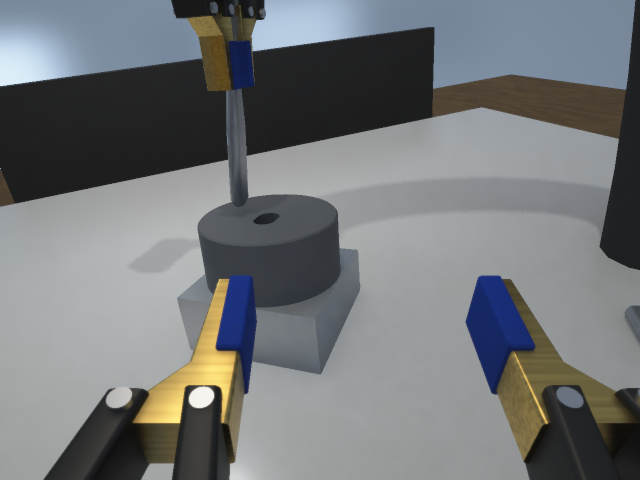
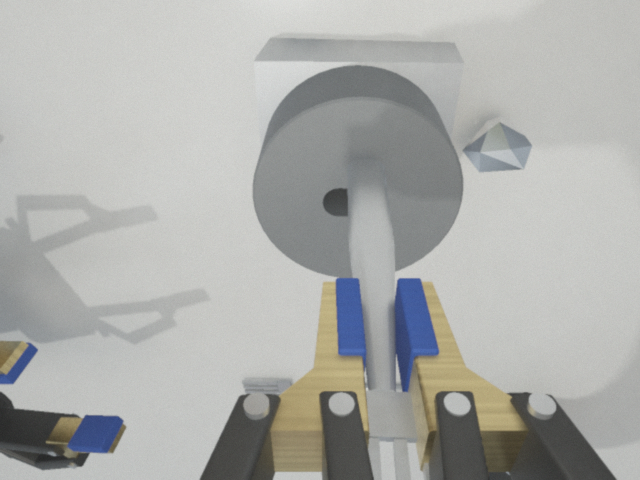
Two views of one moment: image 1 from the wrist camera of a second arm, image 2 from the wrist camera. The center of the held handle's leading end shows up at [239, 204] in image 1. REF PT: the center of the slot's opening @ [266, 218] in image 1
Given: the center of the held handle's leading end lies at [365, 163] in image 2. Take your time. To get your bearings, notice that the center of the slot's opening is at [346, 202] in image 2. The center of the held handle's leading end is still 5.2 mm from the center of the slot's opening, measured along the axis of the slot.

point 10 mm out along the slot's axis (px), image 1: [264, 201]
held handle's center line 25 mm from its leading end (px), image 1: [237, 163]
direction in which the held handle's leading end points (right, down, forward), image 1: [-0.01, 0.90, 0.43]
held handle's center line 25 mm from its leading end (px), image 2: [368, 206]
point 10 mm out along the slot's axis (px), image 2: [346, 217]
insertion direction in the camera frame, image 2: [0.03, -0.59, 0.81]
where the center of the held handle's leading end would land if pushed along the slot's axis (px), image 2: [364, 156]
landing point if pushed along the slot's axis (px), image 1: [241, 212]

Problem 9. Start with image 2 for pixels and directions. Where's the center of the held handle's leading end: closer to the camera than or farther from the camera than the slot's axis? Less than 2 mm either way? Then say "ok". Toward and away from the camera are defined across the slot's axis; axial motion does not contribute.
closer

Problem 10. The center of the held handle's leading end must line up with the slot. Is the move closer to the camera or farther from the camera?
farther

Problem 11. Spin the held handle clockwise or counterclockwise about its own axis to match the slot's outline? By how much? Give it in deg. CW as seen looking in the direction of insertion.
2 degrees counterclockwise

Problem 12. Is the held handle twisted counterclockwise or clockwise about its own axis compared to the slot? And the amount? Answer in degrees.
2 degrees clockwise

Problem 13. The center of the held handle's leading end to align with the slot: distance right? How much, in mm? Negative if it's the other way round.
-8.0

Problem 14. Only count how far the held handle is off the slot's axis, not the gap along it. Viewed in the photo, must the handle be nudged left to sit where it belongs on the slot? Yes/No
Yes

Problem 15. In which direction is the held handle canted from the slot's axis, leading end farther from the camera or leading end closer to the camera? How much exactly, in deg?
5 degrees closer

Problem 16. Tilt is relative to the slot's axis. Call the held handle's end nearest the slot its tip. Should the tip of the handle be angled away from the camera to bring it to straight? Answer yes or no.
yes

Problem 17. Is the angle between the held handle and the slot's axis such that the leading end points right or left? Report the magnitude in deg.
1 degree right

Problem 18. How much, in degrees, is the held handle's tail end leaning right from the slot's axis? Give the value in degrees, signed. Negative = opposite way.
-1

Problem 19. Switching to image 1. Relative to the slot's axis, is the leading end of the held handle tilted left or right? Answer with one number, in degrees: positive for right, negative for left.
-4

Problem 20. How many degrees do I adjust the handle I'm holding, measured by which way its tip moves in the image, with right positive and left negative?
4°
